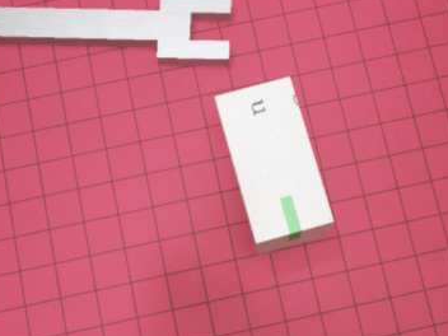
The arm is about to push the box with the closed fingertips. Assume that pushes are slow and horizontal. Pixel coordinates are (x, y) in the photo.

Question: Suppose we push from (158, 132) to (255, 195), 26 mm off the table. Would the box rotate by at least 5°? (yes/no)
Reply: yes

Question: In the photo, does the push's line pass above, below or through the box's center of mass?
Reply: Below it

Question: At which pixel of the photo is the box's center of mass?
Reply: (273, 169)
